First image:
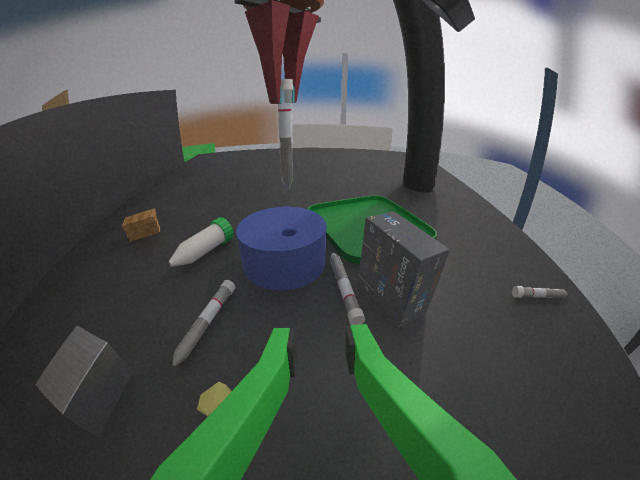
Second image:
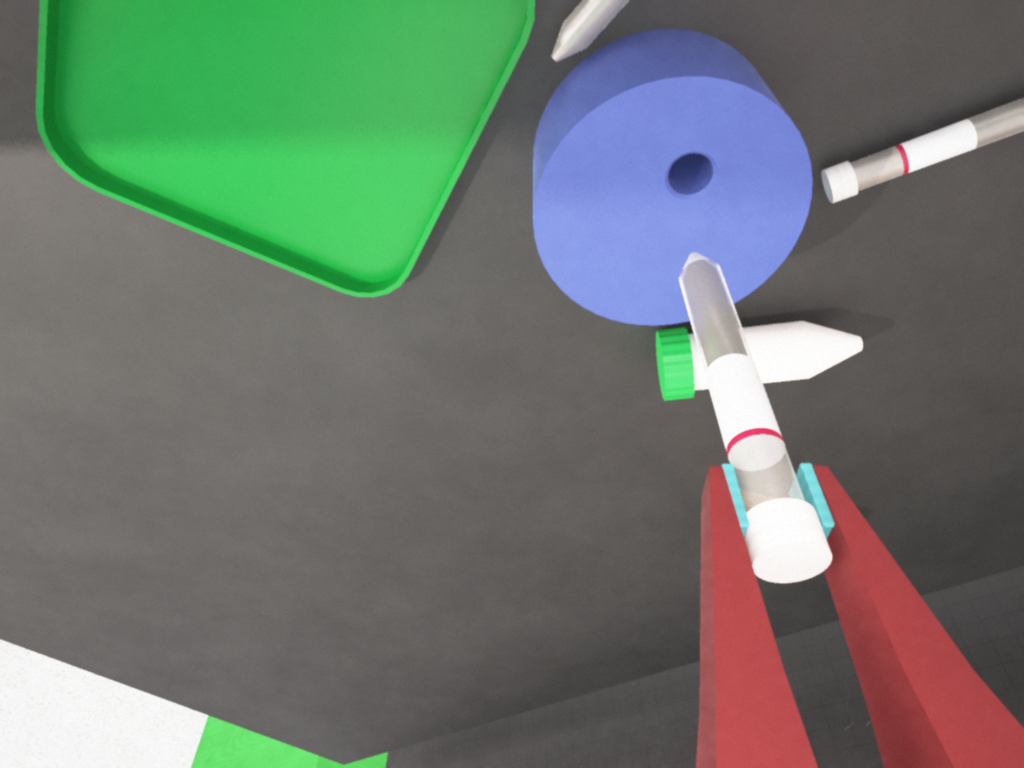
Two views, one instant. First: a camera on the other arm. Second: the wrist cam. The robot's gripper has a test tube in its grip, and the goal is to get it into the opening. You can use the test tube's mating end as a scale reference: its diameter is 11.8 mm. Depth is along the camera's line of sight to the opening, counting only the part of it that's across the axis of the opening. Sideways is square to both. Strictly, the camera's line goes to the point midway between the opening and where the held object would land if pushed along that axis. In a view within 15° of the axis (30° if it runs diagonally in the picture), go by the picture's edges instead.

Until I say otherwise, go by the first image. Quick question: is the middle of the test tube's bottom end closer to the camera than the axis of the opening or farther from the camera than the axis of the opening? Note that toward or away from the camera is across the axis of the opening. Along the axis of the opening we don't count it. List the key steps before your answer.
The first image: tip at (287, 189), opening at (288, 231)
The second image: tip at (693, 256), opening at (691, 176)
Let g be the gap along the axis, d the offset away from the first image's camera, and s the offset to the right in the first image
s ≈ 1.4 mm
In the first image it looks 41.6 mm out along the axis: 0.87 g + 0.5 d = 41.6
In the second image it looks -7.2 mm across the axis (right is positive): -0.95 d - 0.31 s = -7.2
Solving: g = 43.7 mm, d = 7.1 mm
=> Farther
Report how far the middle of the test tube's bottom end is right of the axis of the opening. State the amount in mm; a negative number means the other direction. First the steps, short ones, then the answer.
Tip at (287, 189), opening at (288, 231)
Gap along the axis ≈ 44.0 mm
Pushed straight in, it lands at (289, 228)
Its miss has a component of 1.4 px right
Scale that way ≈ 0.96 px/mm
Offset = 1.4 / 0.96 = 1.5 mm
=> 1.5
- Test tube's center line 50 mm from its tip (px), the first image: (285, 138)
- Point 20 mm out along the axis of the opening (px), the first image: (287, 214)
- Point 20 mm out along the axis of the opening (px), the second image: (701, 204)
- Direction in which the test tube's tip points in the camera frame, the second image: [0.02, -0.68, 0.73]
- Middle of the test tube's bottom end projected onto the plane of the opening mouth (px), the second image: (671, 187)
